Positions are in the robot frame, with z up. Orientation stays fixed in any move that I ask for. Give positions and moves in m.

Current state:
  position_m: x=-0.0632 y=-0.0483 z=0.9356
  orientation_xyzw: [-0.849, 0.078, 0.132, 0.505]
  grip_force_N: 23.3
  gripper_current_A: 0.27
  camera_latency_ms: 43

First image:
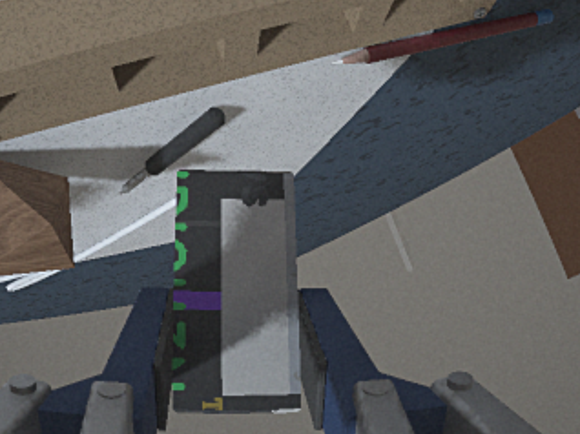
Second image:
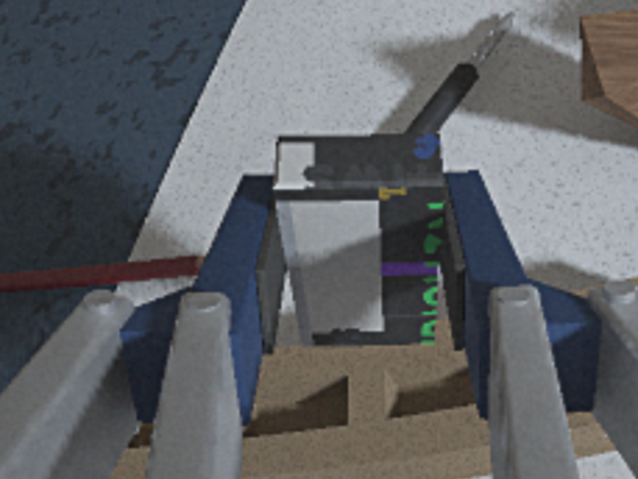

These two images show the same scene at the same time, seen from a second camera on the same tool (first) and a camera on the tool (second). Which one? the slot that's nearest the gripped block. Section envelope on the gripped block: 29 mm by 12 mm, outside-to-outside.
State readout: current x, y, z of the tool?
x=-0.0632 y=-0.0483 z=0.9356
